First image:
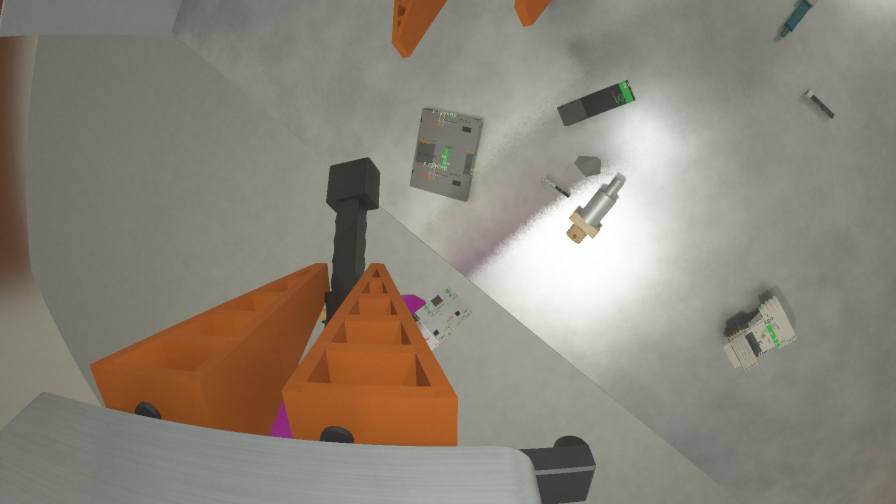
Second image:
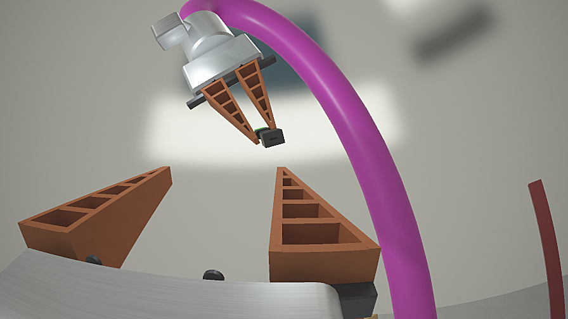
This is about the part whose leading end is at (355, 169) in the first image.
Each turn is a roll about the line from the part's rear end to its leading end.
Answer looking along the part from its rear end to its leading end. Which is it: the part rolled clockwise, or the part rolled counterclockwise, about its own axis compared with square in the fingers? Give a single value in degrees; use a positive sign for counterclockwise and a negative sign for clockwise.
+15.1
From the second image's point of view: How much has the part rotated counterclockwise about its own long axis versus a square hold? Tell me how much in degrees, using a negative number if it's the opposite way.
-15.1
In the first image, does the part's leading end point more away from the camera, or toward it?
away
